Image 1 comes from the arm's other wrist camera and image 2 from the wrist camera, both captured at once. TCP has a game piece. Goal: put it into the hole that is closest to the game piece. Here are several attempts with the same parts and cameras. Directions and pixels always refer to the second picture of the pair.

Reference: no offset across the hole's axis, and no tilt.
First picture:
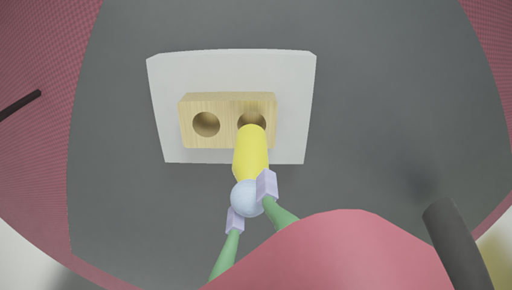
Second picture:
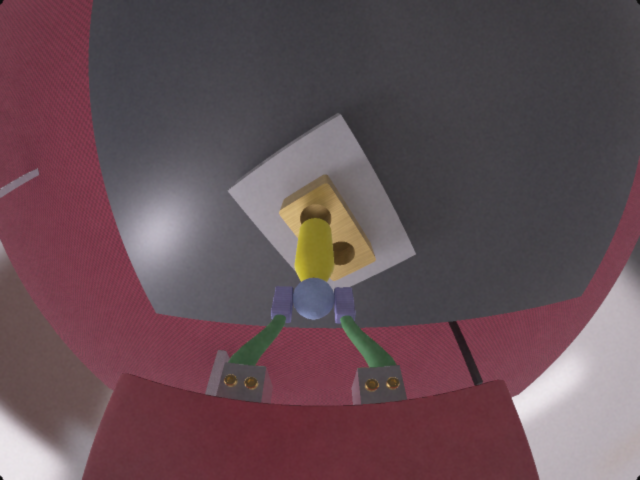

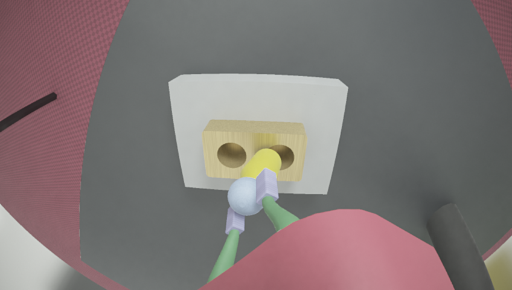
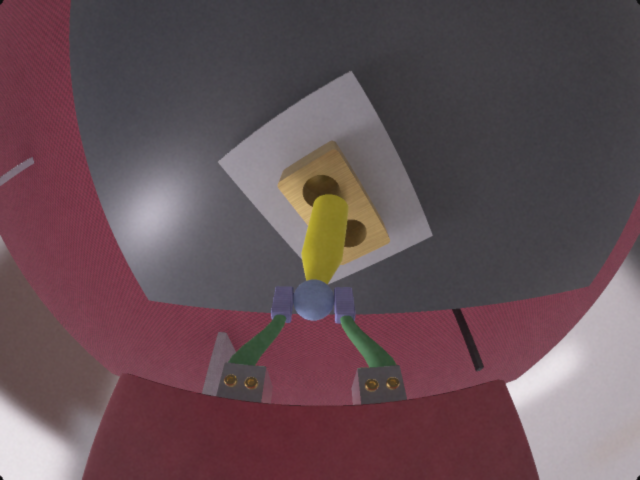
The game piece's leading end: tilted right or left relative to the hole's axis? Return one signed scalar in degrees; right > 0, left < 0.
10
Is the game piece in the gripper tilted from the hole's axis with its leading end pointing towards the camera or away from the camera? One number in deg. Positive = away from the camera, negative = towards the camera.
-16
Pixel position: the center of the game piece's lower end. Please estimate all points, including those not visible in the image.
(331, 207)
